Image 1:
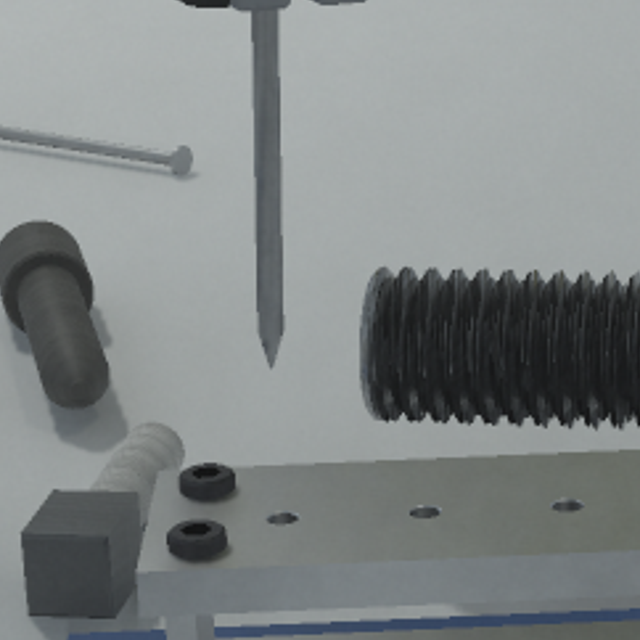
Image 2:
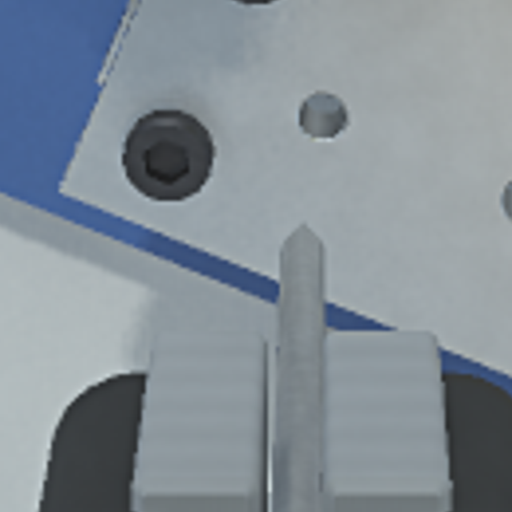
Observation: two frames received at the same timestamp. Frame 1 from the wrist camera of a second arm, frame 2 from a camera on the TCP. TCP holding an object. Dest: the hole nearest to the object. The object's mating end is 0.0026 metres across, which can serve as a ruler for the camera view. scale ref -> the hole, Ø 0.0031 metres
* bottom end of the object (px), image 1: [271, 367]
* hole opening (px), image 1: [282, 517]
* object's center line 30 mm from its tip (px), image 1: [265, 68]
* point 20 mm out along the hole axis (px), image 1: [271, 328]
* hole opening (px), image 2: [322, 117]
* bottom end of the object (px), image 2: [303, 225]
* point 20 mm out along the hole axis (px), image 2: [305, 247]
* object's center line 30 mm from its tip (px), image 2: [297, 474]
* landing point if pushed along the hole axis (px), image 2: [316, 122]
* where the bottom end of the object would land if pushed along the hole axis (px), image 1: [280, 519]
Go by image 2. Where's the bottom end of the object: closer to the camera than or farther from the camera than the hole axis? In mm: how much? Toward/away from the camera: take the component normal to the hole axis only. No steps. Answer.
farther, 0.4 mm
